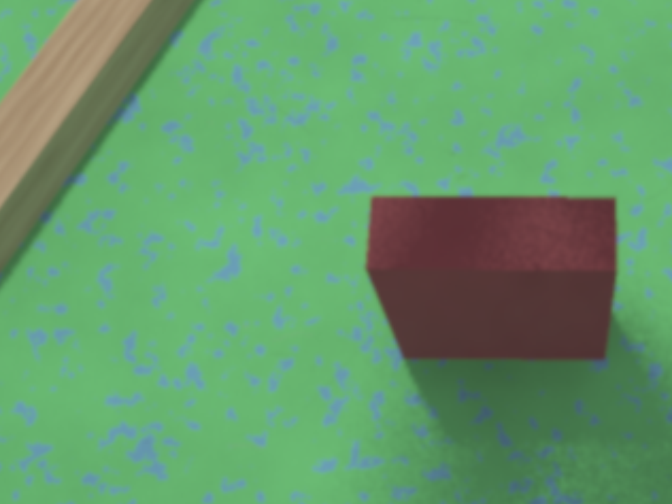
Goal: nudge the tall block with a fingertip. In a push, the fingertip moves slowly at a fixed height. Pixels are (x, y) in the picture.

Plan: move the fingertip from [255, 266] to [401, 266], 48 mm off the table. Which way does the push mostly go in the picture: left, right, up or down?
right

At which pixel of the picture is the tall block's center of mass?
[499, 285]

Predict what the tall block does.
It slides along with almost no turn.
